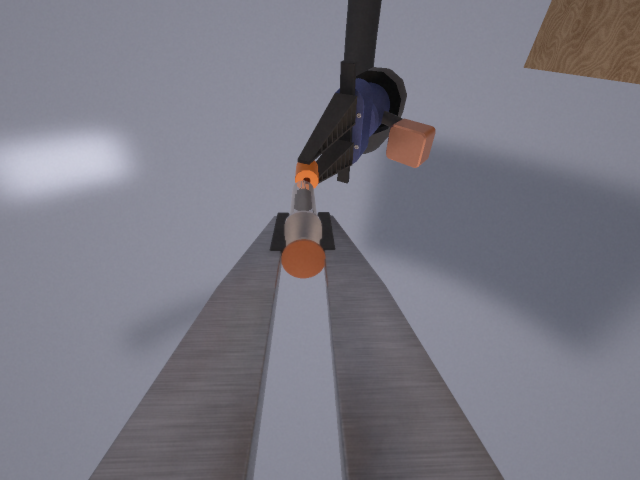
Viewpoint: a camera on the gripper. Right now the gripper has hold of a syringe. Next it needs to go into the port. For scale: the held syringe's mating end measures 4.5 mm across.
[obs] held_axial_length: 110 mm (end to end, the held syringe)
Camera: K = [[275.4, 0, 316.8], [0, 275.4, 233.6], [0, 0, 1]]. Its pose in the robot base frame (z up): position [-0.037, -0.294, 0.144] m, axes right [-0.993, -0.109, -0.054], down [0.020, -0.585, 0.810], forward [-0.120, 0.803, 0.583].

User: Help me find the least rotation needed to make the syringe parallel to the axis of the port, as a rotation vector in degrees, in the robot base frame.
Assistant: [-12, -1, 1]
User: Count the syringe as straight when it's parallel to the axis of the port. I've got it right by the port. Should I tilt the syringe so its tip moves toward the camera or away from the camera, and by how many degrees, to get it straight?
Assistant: Tip toward the camera, 11.6°
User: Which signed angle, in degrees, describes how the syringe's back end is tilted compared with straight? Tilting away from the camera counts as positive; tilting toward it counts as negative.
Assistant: -11.6°
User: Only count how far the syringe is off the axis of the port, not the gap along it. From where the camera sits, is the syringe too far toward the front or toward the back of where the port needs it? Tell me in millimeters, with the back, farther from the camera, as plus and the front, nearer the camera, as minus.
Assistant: -5 mm
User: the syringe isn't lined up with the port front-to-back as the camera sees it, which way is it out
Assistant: forward, toward the camera
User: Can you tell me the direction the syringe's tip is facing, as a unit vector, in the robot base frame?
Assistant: [-0.07, 0.99, 0.15]
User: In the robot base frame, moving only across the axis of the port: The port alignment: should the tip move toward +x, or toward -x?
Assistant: -x
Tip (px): [303, 182]
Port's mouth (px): [306, 180]
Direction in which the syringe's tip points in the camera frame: [-0.05, -0.46, 0.89]
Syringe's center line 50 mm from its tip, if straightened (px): [301, 220]
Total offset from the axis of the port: 6 mm
